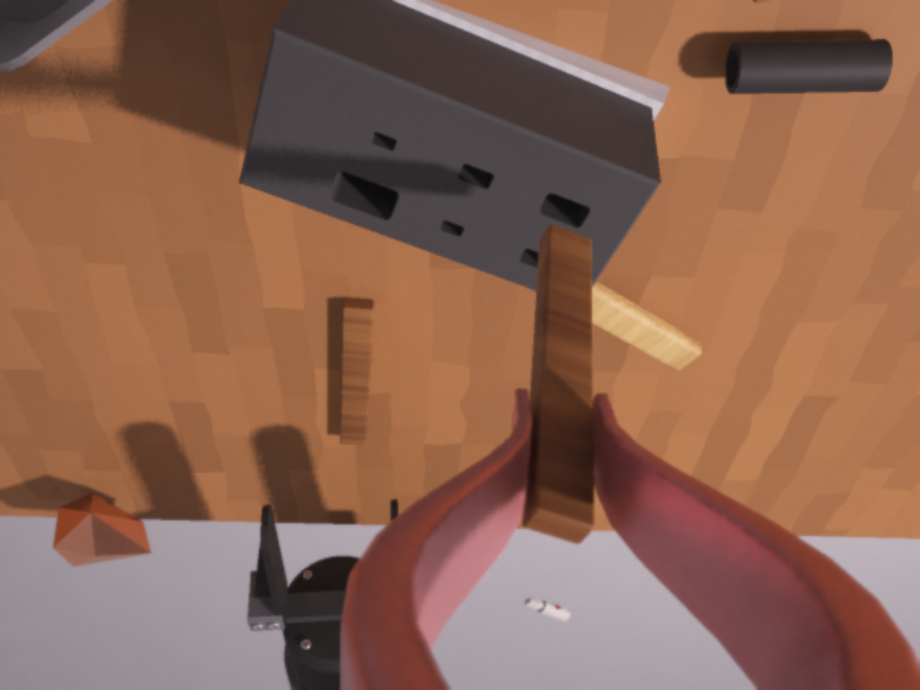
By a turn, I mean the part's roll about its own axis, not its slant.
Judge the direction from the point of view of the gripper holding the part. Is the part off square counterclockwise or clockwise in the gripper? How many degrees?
Clockwise, 19°
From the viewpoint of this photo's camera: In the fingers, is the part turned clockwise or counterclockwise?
Clockwise
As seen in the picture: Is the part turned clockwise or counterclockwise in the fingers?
Clockwise
